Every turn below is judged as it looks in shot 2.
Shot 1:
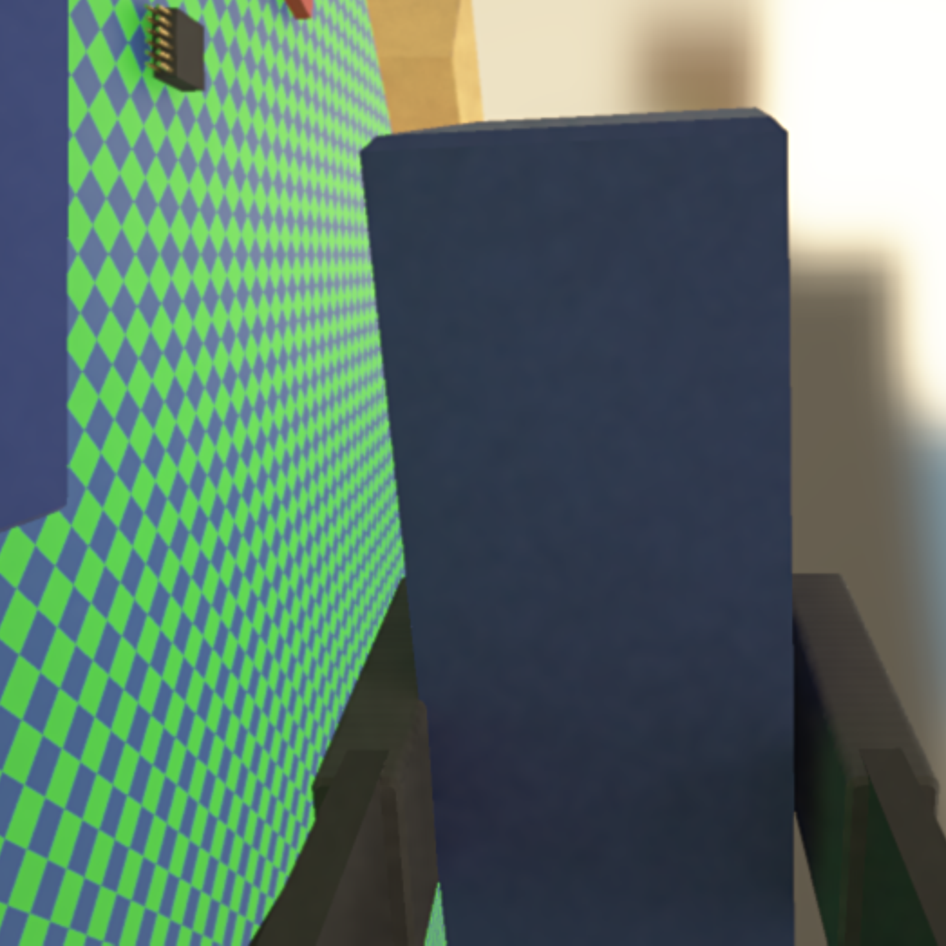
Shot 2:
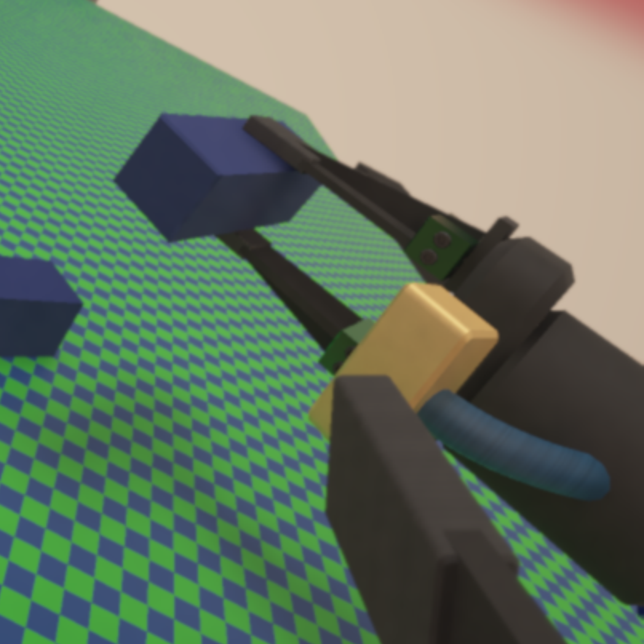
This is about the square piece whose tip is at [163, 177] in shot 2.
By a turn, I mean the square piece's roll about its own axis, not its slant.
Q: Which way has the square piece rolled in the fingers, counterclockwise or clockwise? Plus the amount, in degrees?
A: clockwise, 6°
